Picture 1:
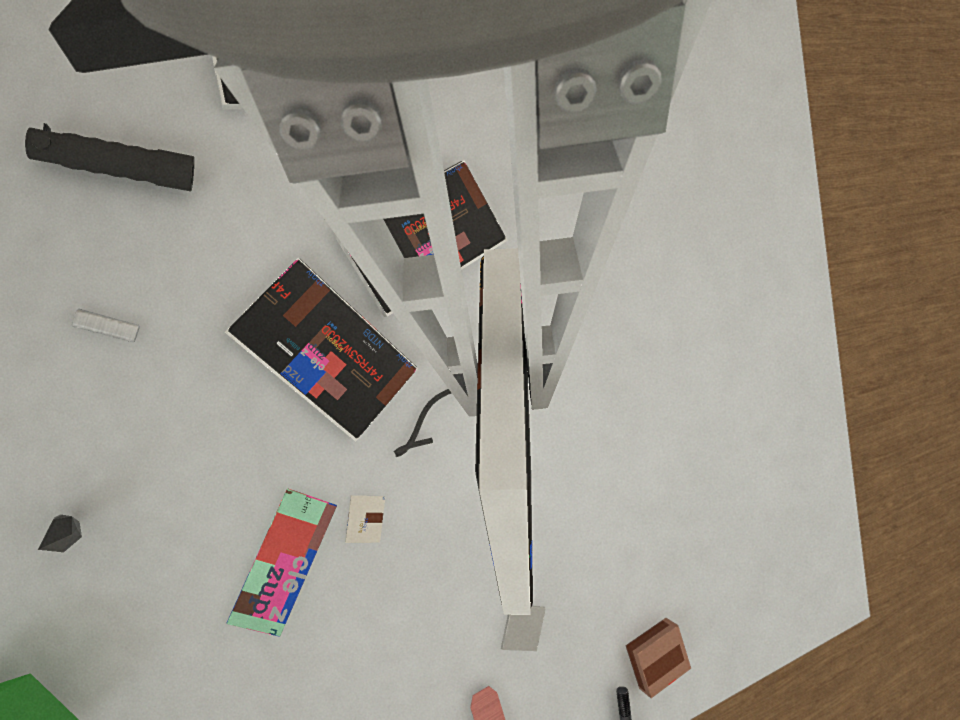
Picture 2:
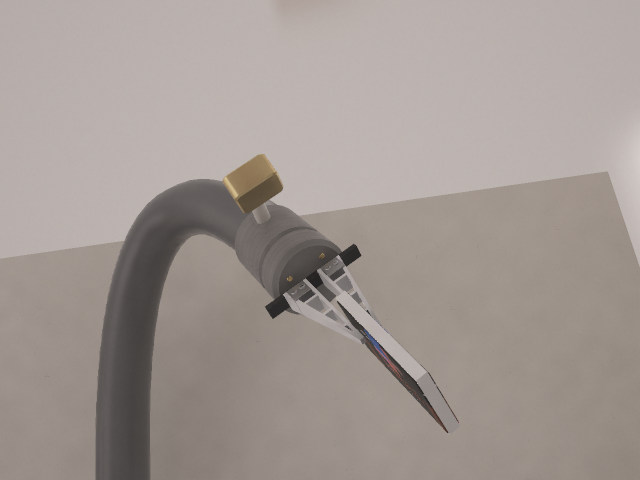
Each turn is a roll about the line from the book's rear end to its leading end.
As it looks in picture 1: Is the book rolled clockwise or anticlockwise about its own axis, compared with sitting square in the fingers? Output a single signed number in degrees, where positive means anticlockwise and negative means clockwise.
-4.9
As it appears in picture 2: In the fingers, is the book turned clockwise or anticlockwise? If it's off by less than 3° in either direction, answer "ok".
Anticlockwise
